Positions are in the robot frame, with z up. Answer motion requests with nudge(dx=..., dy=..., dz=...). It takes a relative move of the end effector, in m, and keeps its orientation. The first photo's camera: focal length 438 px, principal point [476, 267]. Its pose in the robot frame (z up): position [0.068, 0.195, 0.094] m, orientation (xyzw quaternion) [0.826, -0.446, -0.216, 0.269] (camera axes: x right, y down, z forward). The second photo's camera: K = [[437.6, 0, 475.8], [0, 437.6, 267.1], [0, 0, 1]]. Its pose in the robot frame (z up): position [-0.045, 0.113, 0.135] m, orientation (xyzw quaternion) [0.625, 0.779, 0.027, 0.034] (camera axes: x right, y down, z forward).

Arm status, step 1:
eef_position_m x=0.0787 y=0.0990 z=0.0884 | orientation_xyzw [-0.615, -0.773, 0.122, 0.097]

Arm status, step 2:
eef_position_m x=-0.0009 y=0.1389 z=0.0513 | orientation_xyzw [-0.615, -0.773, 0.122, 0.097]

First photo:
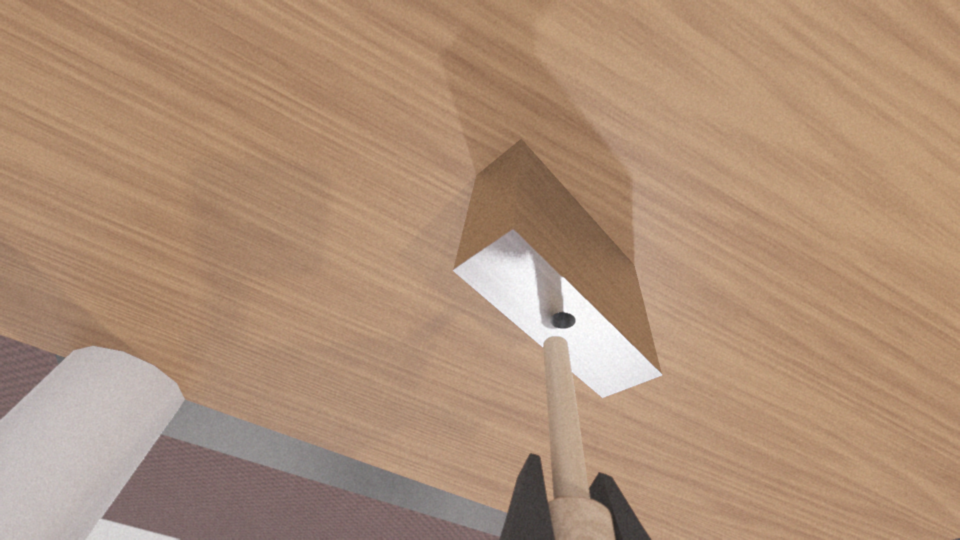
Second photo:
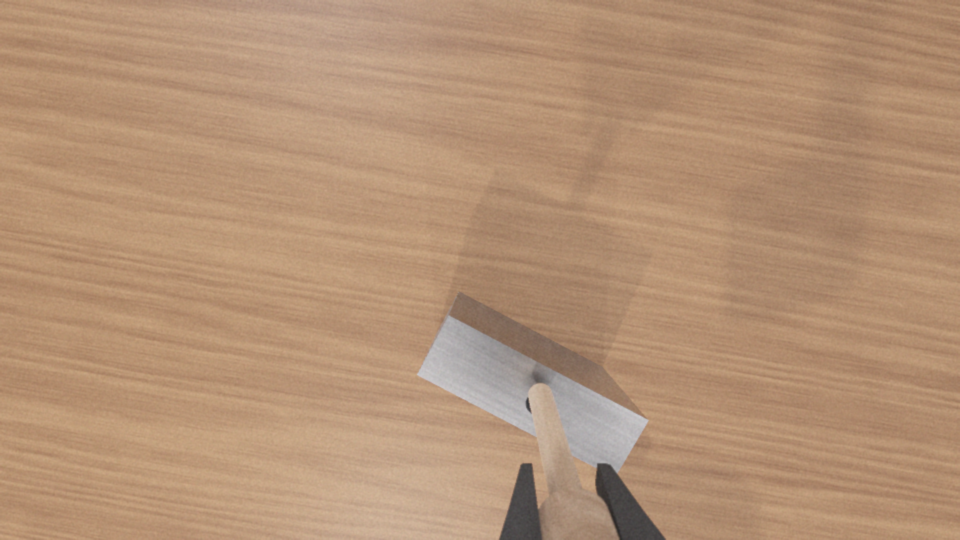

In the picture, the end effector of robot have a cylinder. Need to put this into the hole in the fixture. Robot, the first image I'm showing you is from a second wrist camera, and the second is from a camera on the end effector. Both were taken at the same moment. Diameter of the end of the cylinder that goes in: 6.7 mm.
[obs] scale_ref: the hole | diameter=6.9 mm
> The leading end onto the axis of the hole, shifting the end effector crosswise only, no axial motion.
nudge(dx=0.0046, dy=0.0008, dz=0.0000)
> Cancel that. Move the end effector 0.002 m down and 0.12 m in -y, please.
nudge(dx=0.0000, dy=-0.1200, dz=-0.0020)
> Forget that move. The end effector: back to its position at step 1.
nudge(dx=0.0796, dy=-0.0399, dz=0.0371)
